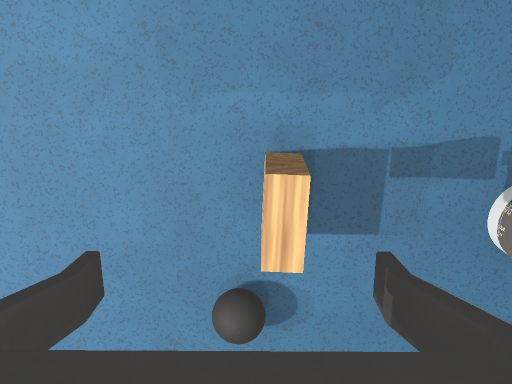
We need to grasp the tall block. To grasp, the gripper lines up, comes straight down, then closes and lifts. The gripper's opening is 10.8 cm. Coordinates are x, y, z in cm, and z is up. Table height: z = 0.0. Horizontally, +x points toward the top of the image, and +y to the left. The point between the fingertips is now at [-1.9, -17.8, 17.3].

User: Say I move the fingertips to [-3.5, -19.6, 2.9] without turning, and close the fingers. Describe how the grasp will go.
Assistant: It's held firmly, and lifts cleanly.

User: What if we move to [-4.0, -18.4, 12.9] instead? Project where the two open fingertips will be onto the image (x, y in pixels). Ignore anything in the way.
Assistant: [149, 271] and [362, 272]

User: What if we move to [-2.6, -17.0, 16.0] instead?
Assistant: [96, 275] and [347, 276]

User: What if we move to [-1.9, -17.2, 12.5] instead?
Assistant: [125, 230] and [339, 230]

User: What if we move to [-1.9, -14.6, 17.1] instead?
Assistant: [27, 271] and [294, 271]

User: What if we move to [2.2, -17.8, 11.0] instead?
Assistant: [137, 144] and [350, 144]

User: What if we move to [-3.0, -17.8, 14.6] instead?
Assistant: [125, 269] and [358, 269]

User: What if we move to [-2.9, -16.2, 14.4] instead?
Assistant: [92, 265] and [323, 266]
